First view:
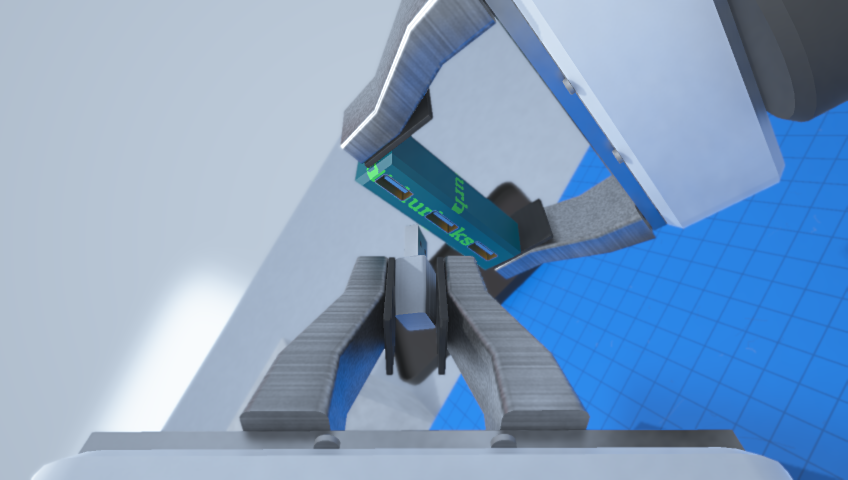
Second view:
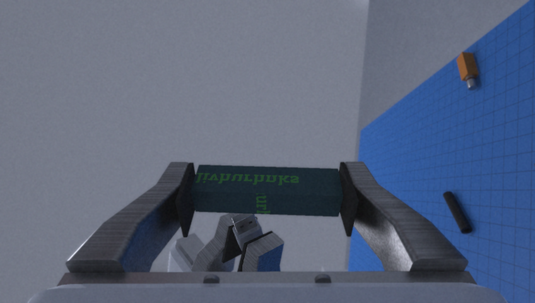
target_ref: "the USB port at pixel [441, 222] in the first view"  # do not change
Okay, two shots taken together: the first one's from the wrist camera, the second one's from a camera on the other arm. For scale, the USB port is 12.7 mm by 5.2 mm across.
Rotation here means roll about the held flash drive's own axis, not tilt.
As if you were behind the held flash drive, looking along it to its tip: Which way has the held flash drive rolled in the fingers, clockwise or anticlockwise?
anticlockwise
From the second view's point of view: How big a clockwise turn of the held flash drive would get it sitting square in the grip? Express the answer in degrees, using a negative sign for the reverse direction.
-16
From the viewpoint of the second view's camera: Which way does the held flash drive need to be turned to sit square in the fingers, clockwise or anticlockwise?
anticlockwise
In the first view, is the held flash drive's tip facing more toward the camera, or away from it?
away
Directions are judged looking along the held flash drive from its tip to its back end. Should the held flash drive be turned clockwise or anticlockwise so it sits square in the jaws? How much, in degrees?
16° anticlockwise
